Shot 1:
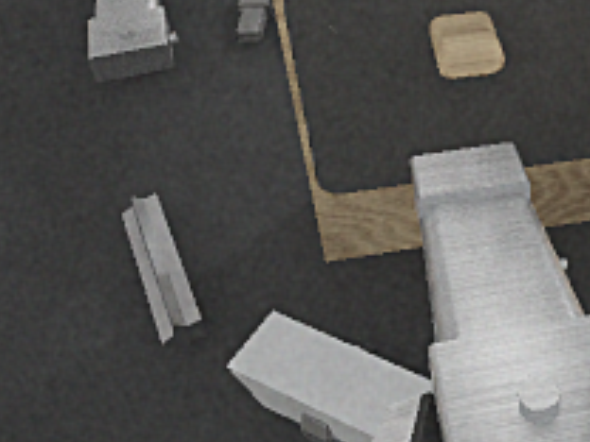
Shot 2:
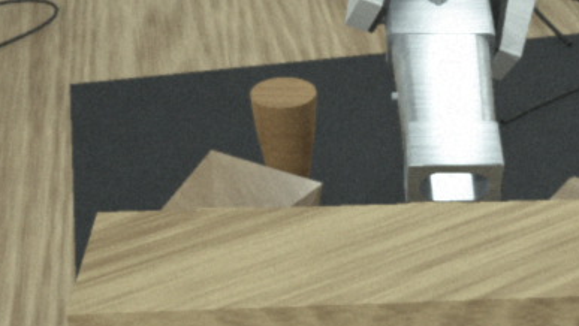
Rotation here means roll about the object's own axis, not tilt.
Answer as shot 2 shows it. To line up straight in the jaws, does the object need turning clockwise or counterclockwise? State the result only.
Clockwise
